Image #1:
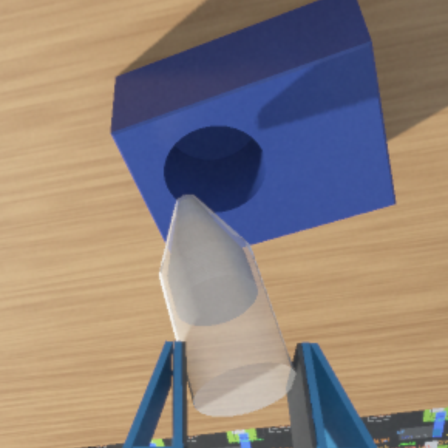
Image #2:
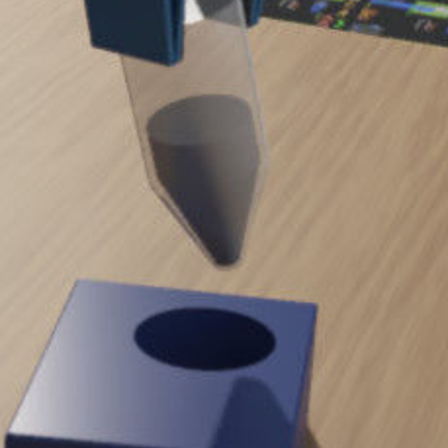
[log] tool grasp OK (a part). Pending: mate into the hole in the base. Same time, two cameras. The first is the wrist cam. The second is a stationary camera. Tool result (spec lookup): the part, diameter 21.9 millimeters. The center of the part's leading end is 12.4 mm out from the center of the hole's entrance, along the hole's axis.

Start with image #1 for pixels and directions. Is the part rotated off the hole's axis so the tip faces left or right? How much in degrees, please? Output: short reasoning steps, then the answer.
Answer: Tip at (186, 202)
50 mm back along its center line: (241, 379)
If it were straight, that would be at (190, 363)
The difference has a component of 50.8 px right
At about 4.95 px/mm, that's 50.8 / 4.95 = 10.3 mm
Its tail end leans asin(10.3 / 50) = 12° that way, so its tip points left
So: Left, 12 deg

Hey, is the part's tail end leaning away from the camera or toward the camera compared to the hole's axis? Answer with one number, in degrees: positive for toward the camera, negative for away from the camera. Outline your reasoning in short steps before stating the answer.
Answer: If it were straight, the part would be seen about 38° from end-on
It's seen about 48° from end-on
Its tail end leans 48 - 38 = 10° away from the camera, so its tip points toward the camera
So: -10
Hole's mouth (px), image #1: (214, 171)
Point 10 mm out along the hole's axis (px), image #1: (216, 196)
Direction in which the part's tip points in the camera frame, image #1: [-0.21, -0.86, 0.48]
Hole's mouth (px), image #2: (205, 338)
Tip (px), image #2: (228, 262)
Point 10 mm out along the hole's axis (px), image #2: (208, 288)
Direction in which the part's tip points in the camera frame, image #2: [0.10, 0.84, 0.54]
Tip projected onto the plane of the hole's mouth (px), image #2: (224, 323)
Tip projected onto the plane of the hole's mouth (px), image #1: (186, 171)

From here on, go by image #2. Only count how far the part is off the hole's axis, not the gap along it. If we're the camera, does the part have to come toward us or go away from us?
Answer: toward us

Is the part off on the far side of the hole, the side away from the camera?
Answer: Yes
